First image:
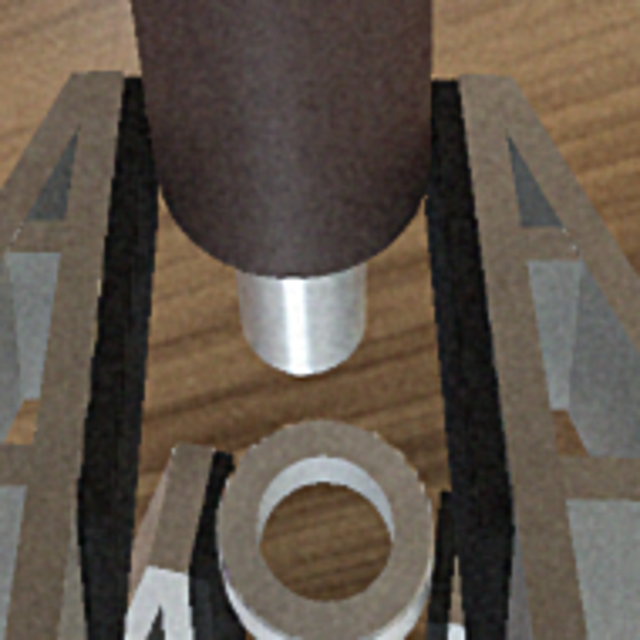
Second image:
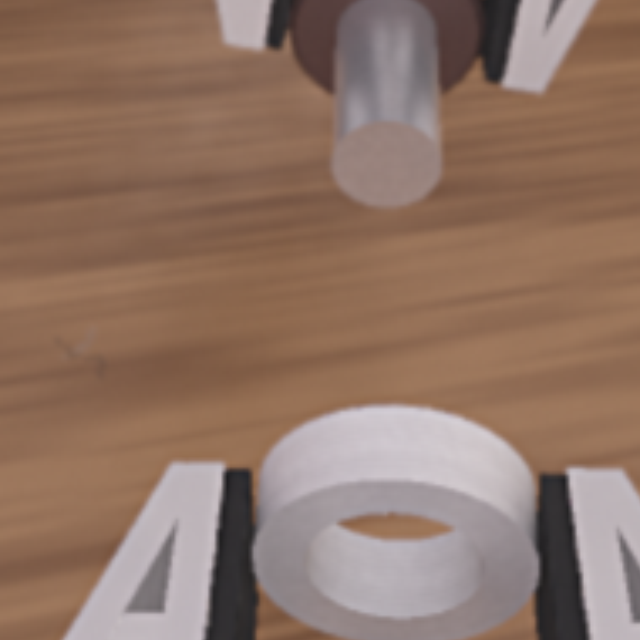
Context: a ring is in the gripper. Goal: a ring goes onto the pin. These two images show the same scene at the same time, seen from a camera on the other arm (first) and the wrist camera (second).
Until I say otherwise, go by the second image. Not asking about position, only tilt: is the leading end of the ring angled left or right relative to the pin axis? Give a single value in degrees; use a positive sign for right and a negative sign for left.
1
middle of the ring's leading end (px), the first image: [325, 527]
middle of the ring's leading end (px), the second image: [396, 490]

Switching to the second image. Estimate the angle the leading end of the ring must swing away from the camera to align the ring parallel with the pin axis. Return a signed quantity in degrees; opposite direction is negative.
6
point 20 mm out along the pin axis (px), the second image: [387, 362]
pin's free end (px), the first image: [303, 314]
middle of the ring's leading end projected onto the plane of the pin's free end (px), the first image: [311, 310]
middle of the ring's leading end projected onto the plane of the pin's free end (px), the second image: [393, 168]
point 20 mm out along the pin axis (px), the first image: [313, 464]
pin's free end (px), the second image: [386, 164]
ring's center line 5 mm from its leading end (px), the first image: [326, 550]
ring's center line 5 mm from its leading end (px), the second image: [394, 564]
